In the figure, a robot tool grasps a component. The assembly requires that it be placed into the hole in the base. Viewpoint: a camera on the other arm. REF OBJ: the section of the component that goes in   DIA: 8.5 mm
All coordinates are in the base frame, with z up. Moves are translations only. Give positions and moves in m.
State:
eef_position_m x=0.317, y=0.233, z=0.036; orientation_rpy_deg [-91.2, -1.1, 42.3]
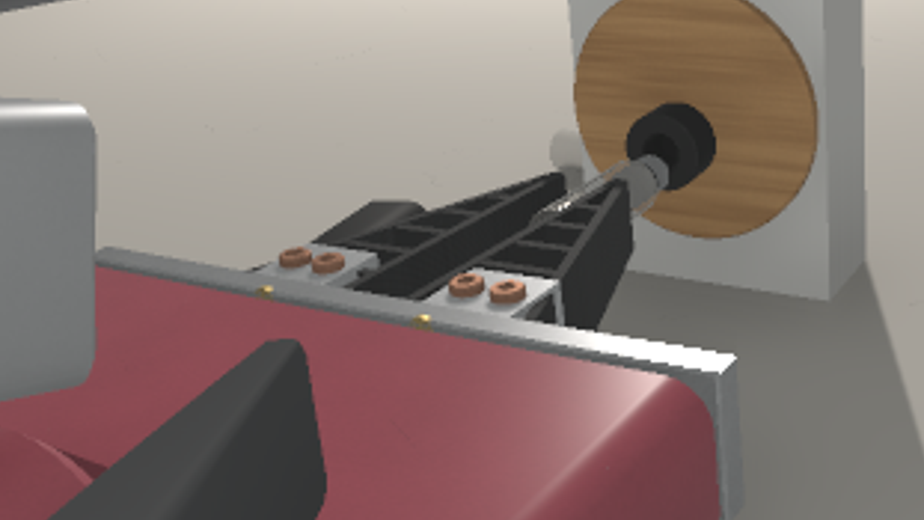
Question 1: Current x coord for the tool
0.317 m
